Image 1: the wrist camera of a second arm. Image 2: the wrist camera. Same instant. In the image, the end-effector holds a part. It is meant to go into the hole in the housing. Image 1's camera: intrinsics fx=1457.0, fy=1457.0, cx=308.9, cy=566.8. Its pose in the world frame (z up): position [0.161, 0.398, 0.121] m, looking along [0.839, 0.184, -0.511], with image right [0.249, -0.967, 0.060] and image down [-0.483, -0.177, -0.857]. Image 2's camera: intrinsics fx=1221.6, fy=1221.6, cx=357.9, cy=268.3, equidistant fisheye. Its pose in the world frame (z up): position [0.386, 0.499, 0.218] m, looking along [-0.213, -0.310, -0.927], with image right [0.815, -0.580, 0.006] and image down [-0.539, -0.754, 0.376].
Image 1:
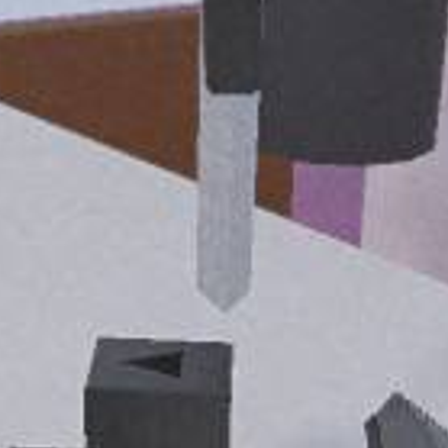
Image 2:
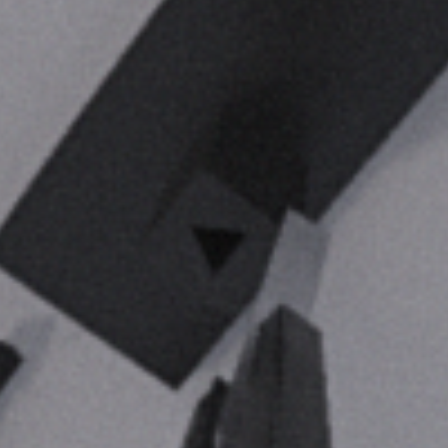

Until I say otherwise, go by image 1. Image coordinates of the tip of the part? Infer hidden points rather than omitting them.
[224, 299]
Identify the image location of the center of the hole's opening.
[161, 363]
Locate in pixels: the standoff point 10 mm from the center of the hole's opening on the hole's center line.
[162, 291]
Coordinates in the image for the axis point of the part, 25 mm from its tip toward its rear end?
[229, 126]
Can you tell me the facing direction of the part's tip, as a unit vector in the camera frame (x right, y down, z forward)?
[-0.07, 0.75, 0.66]
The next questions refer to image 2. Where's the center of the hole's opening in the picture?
[217, 244]
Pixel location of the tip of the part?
[303, 231]
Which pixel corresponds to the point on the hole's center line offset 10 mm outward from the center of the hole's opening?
[210, 269]
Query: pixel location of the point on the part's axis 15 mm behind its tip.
[287, 283]
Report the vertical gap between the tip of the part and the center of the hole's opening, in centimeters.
0.50 cm
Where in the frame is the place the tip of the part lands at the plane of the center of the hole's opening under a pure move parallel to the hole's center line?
[304, 219]
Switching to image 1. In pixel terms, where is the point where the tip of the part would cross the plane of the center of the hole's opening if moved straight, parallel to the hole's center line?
[223, 333]
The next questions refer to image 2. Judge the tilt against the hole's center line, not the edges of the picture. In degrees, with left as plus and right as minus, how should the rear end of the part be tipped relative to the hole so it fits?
-4°
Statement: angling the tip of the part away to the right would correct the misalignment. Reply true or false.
false
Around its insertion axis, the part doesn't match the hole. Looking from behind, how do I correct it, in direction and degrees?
Counter-clockwise by 24°
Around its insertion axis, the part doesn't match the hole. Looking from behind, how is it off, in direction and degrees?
Clockwise by 24°
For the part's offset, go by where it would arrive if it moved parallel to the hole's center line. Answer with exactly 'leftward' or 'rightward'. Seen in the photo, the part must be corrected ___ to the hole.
leftward
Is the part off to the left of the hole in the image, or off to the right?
It's off to the right.
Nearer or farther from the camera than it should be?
nearer
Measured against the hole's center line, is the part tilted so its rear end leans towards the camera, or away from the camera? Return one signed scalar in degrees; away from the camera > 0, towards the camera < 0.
+9
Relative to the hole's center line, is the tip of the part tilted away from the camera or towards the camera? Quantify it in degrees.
towards, 9°
